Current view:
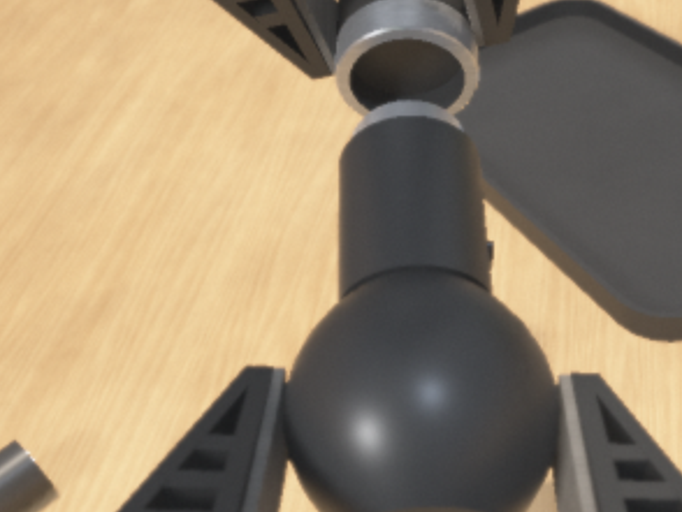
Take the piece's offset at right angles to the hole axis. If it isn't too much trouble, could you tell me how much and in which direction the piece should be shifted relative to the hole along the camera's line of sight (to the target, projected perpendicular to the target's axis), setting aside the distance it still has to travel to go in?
1.7 mm toward the camera
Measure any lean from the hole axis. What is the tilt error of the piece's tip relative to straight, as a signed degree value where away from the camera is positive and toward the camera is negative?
+6°
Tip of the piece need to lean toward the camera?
Yes
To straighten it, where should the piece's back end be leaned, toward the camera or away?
It should be leaned away from the camera.
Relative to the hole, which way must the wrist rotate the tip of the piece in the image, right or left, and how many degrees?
Right, 2 degrees
